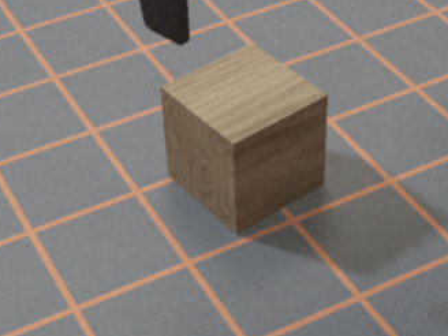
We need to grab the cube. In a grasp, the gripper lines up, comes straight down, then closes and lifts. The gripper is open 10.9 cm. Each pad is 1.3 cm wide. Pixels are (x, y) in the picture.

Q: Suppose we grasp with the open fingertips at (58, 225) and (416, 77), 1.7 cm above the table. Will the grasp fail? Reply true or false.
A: false
